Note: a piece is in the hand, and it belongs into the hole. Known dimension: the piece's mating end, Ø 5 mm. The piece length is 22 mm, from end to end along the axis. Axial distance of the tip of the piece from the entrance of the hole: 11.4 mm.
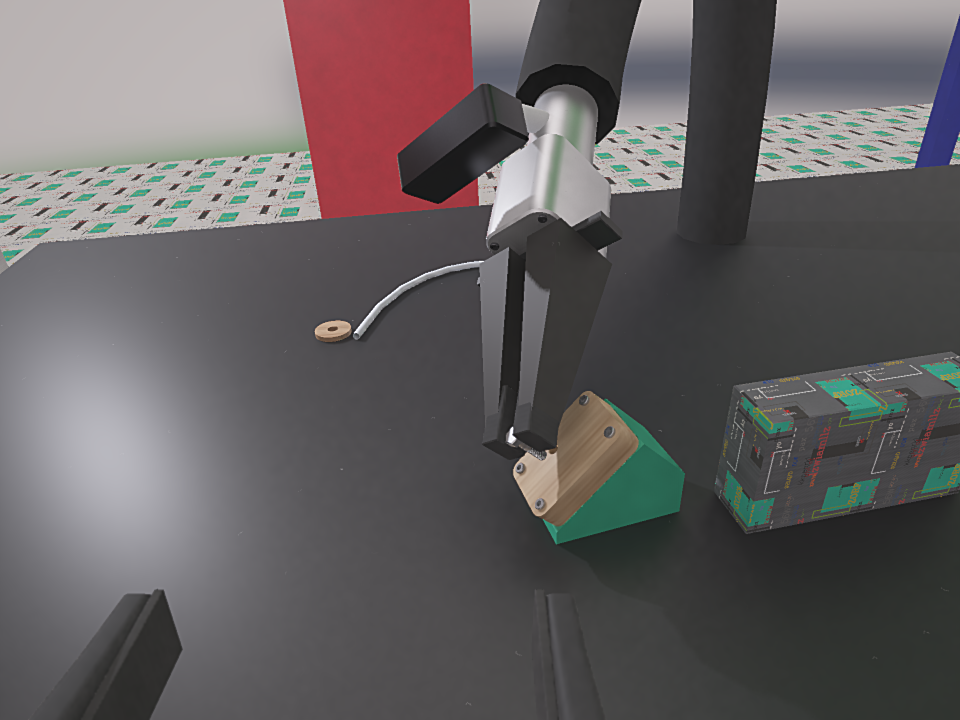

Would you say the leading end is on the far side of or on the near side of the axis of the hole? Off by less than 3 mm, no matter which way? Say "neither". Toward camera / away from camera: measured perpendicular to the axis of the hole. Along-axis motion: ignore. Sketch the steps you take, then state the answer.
Leading end at (543, 456), hole at (553, 448)
Gap along the axis ≈ 11.4 mm
Pushed straight in, it lands at (559, 465)
Its miss has a component of 14.1 px to the near side
Scale that way ≈ 1.43 px/mm
Offset = 14.1 / 1.43 = 9.9 mm
=> Near side
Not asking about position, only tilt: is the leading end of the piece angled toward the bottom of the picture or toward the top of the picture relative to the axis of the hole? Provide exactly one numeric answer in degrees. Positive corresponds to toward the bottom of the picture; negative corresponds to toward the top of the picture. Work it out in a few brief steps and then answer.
Leading end at (543, 456)
20 mm back along its center line: (514, 436)
If it were straight, that would be at (513, 437)
The difference has a component of 1.3 px toward the top of the picture
At about 2.27 px/mm, that's 1.3 / 2.27 = 0.6 mm
Its tail end leans asin(0.6 / 20) = 2° that way, so its leading end points toward the bottom of the picture
=> +2
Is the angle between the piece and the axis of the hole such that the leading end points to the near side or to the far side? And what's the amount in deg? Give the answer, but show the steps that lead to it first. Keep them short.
If it were straight, the piece would be seen about 49° from end-on
It's seen about 50° from end-on
Its tail end leans 50 - 49 = 1° to the far side, so its leading end points to the near side
=> Near side, 1 degree
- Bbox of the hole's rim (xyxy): [548, 443, 557, 453]
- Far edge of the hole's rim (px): (549, 447)
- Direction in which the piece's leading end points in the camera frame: [0.69, 0.50, 0.51]
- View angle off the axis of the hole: 49 degrees
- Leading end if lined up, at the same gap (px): (537, 439)
